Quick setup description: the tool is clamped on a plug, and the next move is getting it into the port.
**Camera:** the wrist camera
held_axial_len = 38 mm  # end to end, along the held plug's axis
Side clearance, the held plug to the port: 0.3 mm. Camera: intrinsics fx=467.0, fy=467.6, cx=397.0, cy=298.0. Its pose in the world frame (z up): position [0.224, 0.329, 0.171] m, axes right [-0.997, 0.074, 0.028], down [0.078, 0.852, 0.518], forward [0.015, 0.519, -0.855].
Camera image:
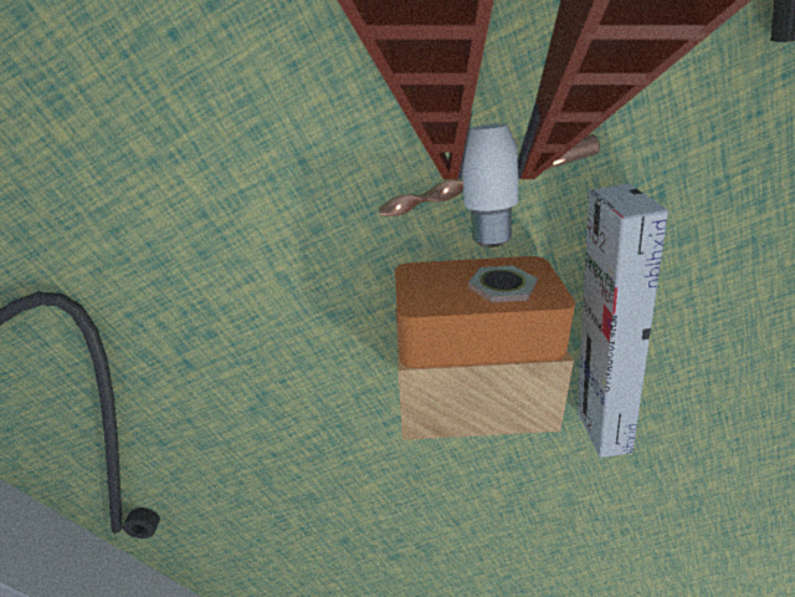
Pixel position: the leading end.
(491, 242)

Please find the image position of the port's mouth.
(502, 280)

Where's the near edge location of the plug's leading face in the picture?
(491, 247)

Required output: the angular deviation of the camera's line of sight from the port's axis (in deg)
61°

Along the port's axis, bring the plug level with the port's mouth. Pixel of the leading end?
(489, 281)

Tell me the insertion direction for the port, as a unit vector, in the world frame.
[0.03, 1.00, 0.00]

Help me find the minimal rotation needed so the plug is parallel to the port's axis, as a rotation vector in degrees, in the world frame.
[-5, 0, -4]

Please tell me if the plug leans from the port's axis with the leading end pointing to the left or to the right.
right

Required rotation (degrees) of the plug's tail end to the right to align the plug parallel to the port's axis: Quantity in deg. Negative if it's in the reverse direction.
5

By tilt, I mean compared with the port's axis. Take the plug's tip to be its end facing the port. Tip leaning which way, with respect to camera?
Toward the camera.

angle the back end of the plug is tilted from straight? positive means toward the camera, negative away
-4°

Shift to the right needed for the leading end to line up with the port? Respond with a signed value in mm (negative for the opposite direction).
5

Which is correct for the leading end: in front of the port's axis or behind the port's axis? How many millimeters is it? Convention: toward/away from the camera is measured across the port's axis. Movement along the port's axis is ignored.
in front, 1 mm

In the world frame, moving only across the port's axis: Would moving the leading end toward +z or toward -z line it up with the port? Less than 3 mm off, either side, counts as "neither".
neither
